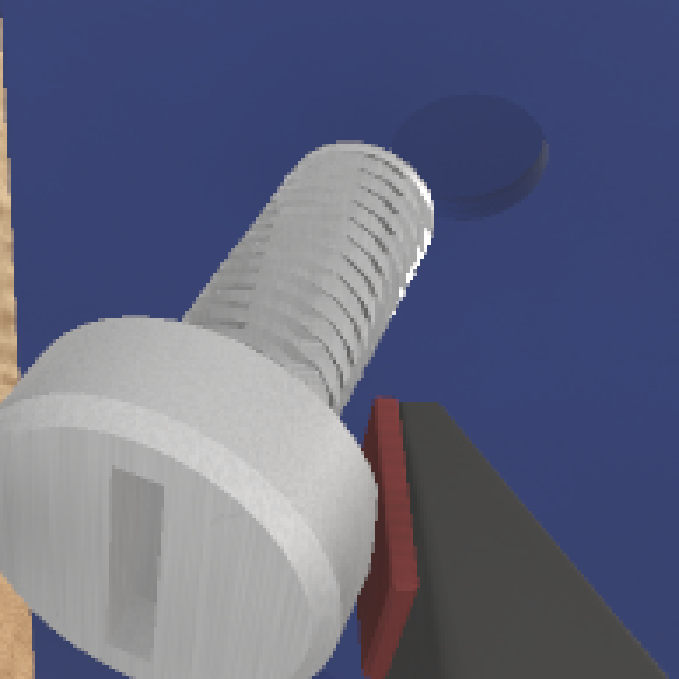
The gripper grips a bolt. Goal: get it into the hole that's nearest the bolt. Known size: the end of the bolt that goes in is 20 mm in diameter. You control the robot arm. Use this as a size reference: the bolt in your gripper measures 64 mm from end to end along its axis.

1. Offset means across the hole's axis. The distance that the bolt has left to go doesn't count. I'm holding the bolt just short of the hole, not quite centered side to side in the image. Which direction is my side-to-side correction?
Rightward.
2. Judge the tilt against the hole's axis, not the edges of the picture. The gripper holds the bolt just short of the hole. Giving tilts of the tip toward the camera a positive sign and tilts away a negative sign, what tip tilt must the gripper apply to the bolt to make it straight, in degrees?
+6°
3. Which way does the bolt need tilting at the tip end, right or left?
Left
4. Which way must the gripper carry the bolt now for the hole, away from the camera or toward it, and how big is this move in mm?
Away from the camera, 3 mm.
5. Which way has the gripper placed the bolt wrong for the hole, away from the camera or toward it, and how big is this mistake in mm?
Toward the camera, 3 mm.
